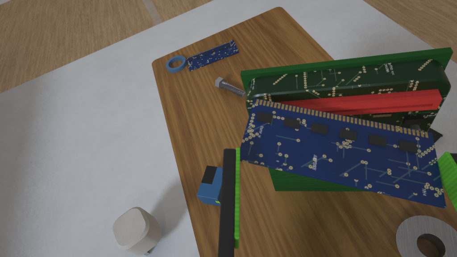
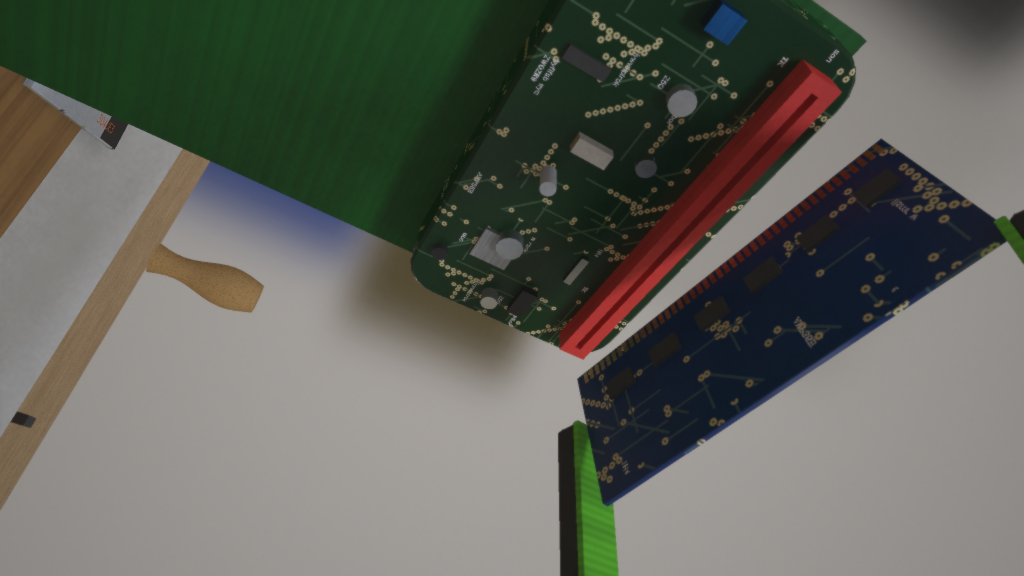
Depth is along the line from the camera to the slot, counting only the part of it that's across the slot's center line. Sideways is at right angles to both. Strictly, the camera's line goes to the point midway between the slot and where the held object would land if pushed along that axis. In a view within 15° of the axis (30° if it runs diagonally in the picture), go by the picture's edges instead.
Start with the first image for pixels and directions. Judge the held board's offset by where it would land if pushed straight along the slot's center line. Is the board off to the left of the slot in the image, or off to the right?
It's off to the left.

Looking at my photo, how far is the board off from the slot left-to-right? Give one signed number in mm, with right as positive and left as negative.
-1.1 mm

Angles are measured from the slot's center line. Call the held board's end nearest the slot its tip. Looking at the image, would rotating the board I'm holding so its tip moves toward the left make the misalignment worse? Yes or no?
No

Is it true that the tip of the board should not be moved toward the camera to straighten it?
No

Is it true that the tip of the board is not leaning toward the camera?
Yes

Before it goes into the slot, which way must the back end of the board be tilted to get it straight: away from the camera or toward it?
The back end must be tilted 4° away from the camera.

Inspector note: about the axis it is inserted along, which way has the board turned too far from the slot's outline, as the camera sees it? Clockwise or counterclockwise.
clockwise

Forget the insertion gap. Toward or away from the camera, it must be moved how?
Away from the camera

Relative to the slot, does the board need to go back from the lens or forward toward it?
Back from the lens, 8.3 mm.

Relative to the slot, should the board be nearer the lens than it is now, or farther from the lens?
Farther
